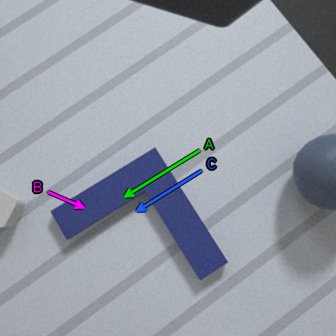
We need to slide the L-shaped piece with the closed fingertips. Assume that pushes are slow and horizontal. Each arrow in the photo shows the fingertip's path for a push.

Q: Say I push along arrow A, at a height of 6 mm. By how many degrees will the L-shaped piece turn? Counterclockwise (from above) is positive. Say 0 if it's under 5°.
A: 33

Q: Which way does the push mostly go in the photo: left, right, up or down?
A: left

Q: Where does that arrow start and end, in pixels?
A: From (199, 150) to (125, 196)
